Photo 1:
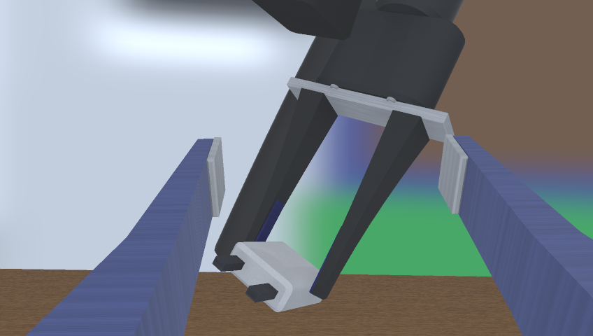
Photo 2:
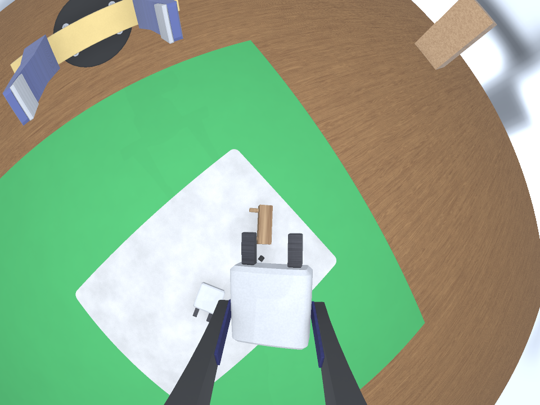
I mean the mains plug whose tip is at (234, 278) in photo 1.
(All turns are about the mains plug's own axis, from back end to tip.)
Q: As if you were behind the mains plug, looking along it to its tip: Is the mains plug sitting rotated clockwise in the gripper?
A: No
